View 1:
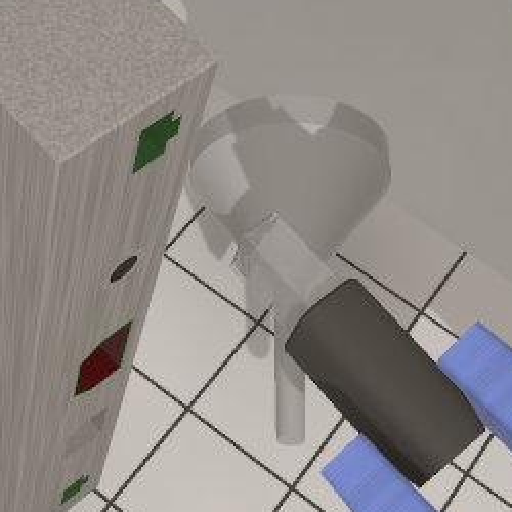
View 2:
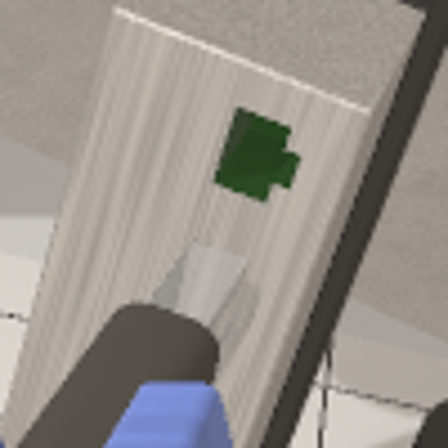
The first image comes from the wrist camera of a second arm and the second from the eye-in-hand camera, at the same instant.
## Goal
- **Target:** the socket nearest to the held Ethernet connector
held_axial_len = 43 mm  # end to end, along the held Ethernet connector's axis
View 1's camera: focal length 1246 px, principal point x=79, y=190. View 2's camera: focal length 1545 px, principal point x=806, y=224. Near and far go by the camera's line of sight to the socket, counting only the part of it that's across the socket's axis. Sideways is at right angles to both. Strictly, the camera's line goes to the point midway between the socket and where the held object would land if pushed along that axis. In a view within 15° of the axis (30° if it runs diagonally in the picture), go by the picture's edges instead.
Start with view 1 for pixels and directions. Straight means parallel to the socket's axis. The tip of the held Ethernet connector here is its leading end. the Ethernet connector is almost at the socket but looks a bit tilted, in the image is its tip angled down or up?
its tip is angled up.

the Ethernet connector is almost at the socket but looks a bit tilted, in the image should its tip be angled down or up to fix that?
its tip should be angled down.

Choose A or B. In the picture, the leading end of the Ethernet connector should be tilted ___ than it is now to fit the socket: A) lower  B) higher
A

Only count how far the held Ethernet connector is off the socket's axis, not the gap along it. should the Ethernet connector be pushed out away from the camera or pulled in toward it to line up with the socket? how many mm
pulled in toward the camera, 6 mm

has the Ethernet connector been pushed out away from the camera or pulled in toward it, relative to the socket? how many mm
pushed out away from the camera, 6 mm

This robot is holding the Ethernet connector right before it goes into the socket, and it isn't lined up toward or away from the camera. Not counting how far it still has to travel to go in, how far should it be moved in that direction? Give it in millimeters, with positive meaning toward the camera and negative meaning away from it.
+6 mm
